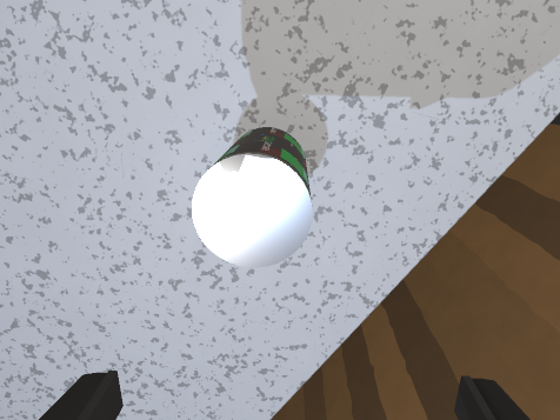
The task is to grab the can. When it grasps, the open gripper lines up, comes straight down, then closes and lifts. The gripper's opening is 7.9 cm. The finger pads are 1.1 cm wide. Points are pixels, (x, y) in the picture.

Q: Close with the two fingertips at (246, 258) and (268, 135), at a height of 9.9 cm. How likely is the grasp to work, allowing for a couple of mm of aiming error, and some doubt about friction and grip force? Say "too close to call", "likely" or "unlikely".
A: likely
